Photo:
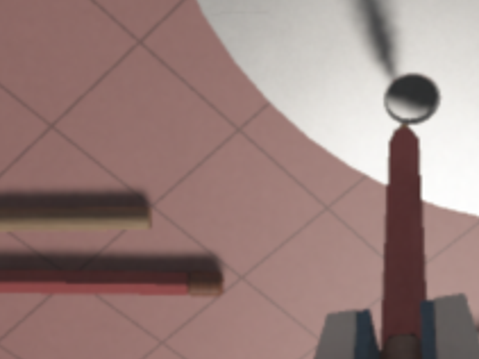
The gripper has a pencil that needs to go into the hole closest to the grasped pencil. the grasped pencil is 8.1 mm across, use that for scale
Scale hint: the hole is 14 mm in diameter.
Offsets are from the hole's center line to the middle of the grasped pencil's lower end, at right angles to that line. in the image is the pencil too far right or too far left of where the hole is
too far left
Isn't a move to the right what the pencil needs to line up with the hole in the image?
Yes
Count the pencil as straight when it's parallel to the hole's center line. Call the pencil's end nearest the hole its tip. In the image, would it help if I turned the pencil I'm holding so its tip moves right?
No
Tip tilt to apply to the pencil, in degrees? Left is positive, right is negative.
+4°
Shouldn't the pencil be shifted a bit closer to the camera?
Yes
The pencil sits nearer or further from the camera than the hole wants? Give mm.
Further, 3.0 mm.
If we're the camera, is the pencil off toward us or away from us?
away from us
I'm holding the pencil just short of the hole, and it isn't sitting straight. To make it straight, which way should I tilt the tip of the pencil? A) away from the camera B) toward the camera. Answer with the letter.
B
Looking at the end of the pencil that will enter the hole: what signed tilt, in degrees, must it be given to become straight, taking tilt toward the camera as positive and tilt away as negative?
6°
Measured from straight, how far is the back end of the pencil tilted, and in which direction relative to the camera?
6°, toward the camera
